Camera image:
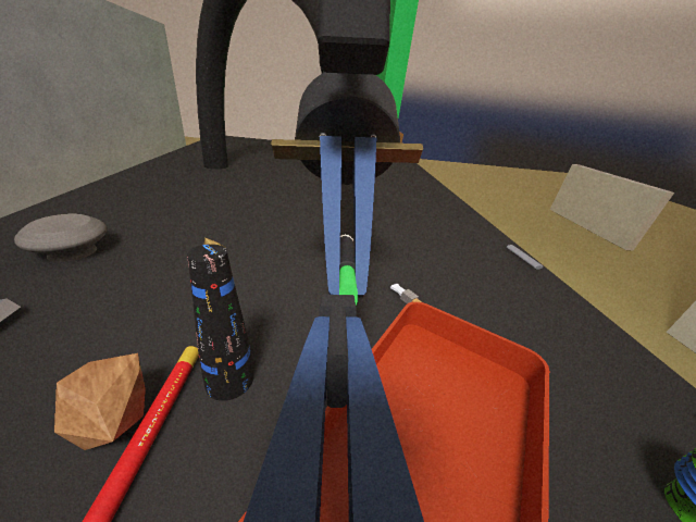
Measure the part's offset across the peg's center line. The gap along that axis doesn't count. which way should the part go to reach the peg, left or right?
right

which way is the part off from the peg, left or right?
left

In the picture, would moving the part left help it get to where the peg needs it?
No

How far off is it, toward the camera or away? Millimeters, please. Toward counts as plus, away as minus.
-1.8 mm

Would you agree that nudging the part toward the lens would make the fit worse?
No

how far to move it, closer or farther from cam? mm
closer, 1.8 mm
